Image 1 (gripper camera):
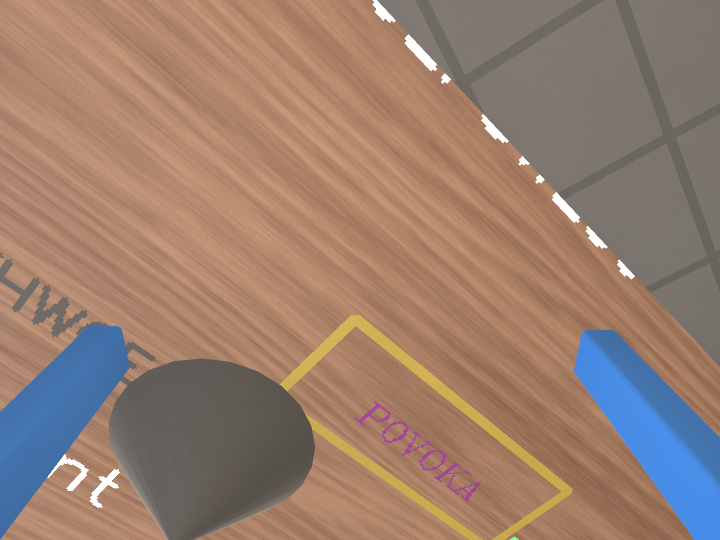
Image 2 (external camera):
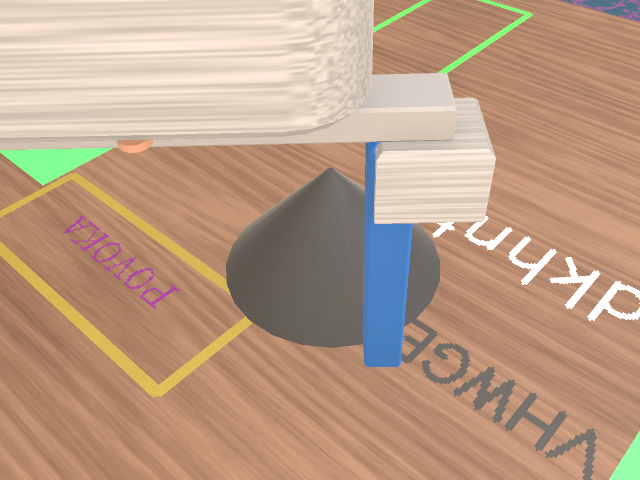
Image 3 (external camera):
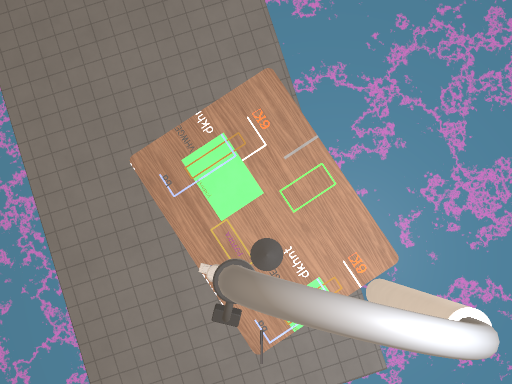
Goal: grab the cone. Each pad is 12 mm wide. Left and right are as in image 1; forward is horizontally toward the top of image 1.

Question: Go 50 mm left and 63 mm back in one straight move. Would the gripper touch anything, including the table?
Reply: No.
